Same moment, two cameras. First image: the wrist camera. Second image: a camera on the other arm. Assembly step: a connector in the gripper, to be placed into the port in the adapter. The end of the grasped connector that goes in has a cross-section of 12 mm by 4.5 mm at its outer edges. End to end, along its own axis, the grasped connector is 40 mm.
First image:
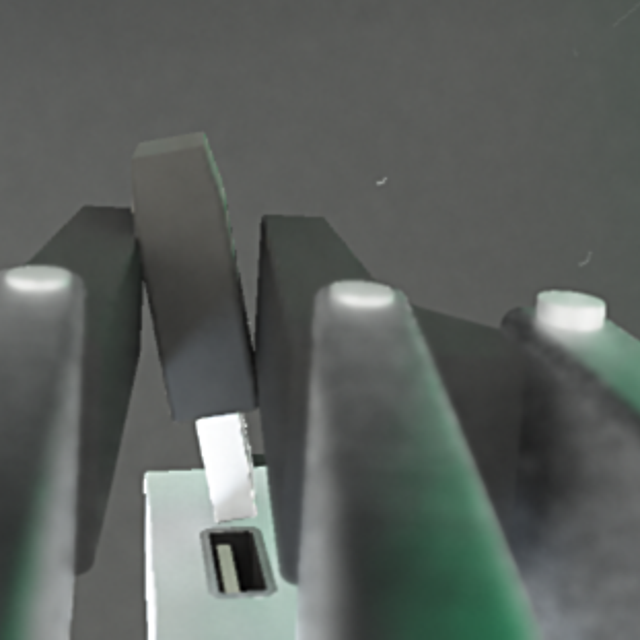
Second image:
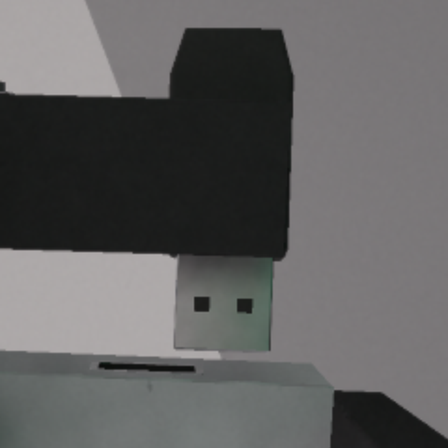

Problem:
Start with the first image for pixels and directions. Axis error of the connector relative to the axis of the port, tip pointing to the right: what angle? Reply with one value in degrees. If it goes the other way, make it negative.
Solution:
+9.7
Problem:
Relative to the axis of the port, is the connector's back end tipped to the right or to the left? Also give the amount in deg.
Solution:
9.7° left
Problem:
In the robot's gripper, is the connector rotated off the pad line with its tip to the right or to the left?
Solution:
Right
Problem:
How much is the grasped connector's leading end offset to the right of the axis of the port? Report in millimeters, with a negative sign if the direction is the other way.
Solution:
0.0
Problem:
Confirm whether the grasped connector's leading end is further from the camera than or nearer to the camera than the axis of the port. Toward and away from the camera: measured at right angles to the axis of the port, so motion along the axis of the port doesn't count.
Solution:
Further
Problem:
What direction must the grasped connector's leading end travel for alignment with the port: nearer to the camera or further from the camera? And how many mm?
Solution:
9.4 mm nearer
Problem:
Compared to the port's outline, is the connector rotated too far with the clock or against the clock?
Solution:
with
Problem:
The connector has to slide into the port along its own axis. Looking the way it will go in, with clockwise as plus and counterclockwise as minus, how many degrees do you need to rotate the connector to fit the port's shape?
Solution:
-5.2°
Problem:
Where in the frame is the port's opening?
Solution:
(236, 560)
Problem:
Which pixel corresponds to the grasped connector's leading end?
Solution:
(235, 494)
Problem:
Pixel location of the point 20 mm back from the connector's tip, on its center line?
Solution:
(203, 322)
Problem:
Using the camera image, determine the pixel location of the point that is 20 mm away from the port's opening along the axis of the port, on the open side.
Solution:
(235, 371)
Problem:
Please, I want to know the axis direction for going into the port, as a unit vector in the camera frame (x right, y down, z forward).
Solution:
[0.01, 0.99, 0.12]
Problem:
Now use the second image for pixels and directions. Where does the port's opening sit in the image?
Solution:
(146, 367)
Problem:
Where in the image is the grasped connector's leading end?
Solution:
(221, 351)
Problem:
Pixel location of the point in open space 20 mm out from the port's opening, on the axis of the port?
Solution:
(153, 209)
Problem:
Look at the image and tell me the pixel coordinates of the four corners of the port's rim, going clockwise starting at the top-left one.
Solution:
(99, 362), (194, 366), (195, 373), (97, 369)
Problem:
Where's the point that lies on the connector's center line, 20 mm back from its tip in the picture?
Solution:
(227, 193)
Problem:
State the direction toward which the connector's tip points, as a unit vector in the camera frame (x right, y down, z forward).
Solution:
[-0.04, 1.00, -0.04]
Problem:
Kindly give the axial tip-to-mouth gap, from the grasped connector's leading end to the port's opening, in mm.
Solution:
2.7
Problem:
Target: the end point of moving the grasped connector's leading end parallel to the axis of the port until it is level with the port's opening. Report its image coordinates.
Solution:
(220, 372)
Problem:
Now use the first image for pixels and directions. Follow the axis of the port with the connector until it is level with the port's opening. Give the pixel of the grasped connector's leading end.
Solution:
(235, 517)
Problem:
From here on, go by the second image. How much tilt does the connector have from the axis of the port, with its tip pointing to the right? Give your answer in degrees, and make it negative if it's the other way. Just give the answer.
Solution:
+0.5
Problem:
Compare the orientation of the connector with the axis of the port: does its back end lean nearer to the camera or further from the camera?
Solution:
Further
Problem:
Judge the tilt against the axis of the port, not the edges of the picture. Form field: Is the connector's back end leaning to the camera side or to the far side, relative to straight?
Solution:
The back end leans 9.8° to the far side.
